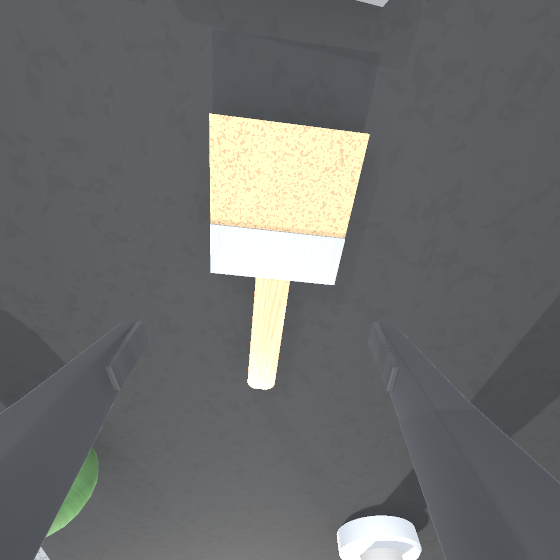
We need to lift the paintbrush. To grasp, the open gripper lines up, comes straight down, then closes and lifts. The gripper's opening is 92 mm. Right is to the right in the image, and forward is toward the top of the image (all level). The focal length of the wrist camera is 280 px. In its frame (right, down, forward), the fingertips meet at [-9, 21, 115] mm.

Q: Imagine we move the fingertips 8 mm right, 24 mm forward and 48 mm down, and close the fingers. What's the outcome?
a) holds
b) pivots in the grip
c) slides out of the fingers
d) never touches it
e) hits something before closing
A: a

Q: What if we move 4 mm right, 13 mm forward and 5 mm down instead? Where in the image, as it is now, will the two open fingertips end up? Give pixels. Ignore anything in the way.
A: [152, 299] and [380, 299]

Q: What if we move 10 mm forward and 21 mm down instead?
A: [159, 284] and [361, 284]
